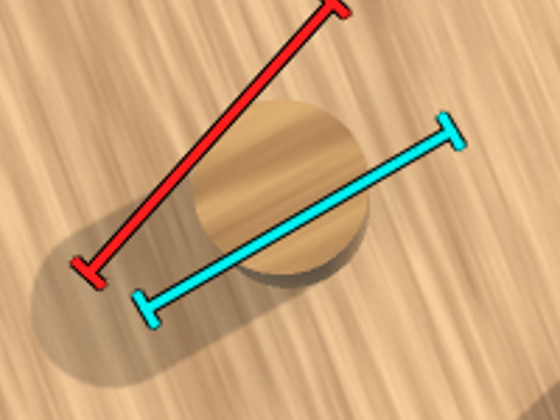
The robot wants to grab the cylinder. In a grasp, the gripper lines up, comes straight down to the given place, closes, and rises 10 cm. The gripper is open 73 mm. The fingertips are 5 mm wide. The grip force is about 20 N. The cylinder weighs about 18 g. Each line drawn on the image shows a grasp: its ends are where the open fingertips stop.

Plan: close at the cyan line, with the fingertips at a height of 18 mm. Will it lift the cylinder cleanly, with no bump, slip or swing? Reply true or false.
true
